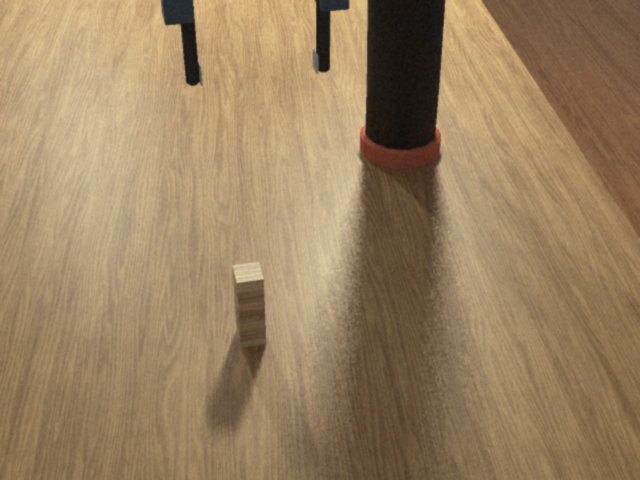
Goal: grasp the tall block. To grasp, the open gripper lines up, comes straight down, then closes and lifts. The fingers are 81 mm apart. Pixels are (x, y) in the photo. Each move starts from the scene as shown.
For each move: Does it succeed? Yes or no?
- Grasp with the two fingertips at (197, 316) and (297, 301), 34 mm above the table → Yes
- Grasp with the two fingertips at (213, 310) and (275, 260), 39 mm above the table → No
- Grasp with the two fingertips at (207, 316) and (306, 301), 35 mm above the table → Yes
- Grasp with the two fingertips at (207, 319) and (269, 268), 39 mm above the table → No
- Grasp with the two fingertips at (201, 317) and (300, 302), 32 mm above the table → Yes
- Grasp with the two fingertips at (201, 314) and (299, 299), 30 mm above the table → Yes
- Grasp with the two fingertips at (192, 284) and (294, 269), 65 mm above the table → Yes
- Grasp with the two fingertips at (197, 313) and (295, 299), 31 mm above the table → Yes
